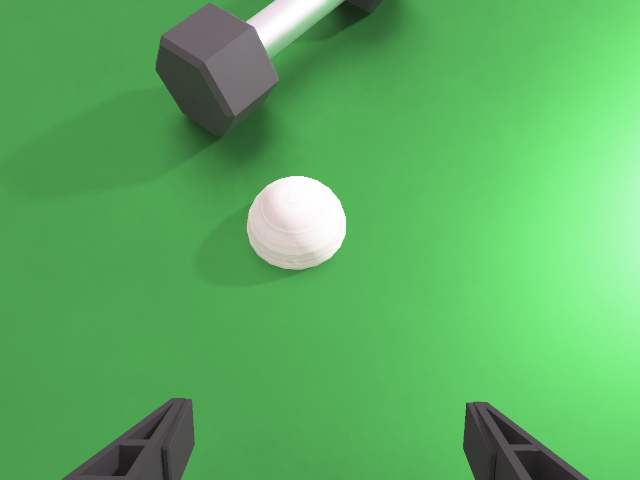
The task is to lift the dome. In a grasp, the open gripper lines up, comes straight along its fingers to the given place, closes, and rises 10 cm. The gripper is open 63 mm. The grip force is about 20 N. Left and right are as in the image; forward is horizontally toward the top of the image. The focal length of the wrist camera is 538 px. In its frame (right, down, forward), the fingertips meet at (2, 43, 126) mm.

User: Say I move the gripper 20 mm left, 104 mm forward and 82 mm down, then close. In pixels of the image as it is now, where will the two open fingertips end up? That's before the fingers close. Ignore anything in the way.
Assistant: (216, 229) and (351, 230)

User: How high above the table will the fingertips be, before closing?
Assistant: 20 mm

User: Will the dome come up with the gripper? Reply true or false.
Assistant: false

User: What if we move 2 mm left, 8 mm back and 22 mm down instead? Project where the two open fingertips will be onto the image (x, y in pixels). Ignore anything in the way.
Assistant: (199, 474) and (440, 477)

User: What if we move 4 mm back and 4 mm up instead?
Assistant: (188, 434) and (470, 438)

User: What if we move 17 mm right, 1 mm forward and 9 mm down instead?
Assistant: (271, 427) and (526, 430)
